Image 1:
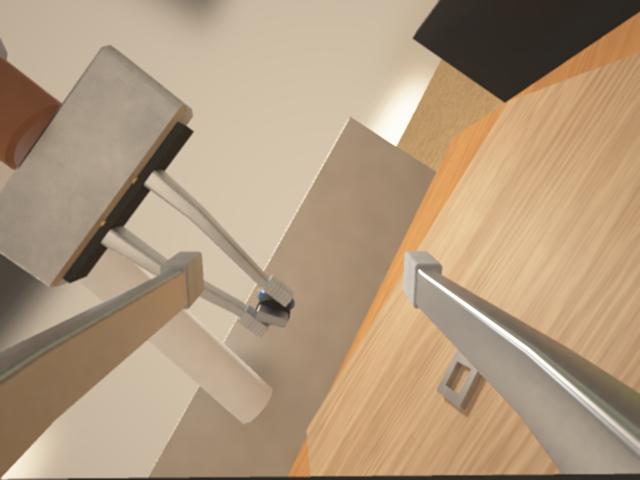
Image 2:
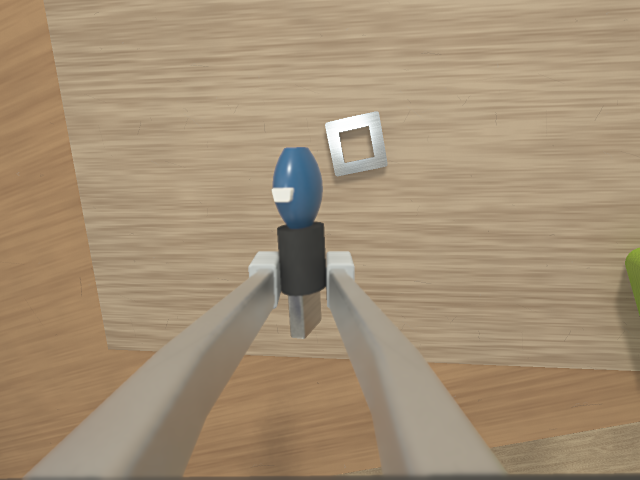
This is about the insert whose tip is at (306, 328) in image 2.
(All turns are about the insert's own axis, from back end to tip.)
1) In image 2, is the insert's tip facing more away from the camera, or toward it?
Away
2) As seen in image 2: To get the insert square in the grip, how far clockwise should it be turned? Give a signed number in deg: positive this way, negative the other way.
-20
